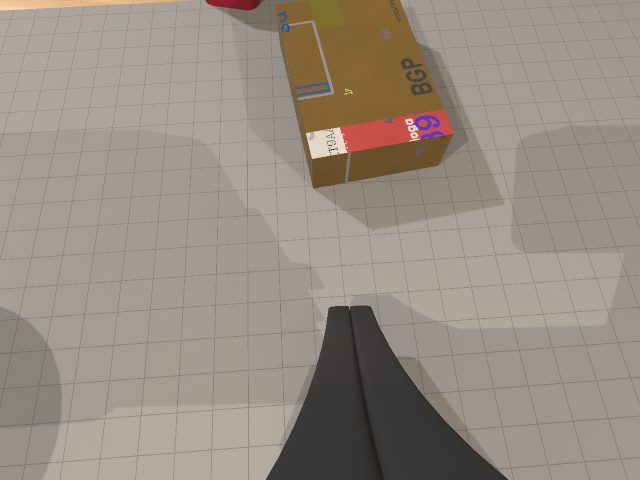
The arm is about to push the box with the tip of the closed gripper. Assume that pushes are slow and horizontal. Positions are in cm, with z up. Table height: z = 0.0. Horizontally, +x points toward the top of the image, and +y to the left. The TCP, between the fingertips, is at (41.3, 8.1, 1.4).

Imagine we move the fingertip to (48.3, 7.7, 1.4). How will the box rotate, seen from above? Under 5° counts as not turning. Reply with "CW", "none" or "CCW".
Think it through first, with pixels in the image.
The push goes from (349, 311) to (355, 135).
In the image, it goes mostly up.
The center of mass is at (355, 83). Projected to the push's height, it's at (356, 78).
The push's line passes through the center of mass.
Pushing up, through the center of mass, slides it with almost no turn.
Answer: none

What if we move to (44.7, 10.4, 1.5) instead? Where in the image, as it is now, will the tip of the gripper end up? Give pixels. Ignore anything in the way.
(284, 216)

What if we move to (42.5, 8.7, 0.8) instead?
(330, 280)

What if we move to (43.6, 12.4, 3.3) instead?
(212, 224)

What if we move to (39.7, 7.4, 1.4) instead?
(373, 361)

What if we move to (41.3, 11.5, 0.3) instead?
(253, 318)
